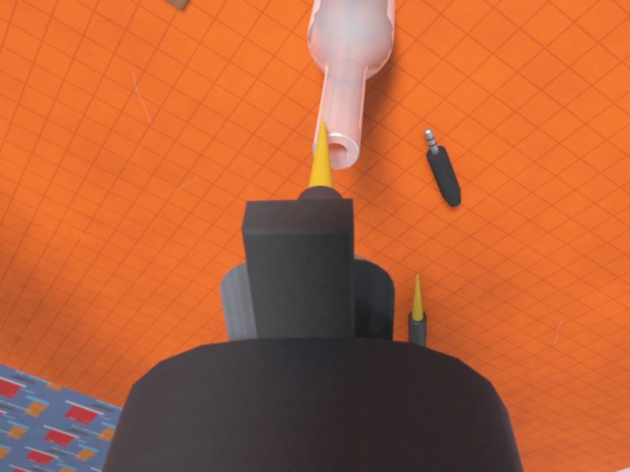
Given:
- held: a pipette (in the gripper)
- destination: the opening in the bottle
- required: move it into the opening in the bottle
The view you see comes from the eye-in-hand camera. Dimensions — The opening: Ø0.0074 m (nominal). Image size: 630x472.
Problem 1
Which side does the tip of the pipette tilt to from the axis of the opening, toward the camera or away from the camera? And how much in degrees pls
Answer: away, 11°

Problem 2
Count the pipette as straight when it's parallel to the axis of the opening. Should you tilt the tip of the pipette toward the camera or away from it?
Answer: toward

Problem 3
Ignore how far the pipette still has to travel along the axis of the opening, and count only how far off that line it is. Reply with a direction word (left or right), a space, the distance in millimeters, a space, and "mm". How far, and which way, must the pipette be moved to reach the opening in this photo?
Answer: right 4.7 mm

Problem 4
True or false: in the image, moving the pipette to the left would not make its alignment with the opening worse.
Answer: False

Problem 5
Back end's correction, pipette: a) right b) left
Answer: b

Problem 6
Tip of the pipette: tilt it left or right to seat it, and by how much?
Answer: Right by 4°

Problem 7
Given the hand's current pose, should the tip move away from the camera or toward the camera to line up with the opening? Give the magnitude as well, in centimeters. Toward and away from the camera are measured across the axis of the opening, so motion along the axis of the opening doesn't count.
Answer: away, 1.19 cm

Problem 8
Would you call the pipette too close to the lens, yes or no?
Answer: Yes
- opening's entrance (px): [335, 152]
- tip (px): [323, 123]
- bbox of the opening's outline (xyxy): [323, 143, 348, 162]
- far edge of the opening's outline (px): [334, 162]
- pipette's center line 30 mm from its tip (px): [321, 181]
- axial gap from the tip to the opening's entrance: 0.22 cm
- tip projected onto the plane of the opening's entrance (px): [323, 118]
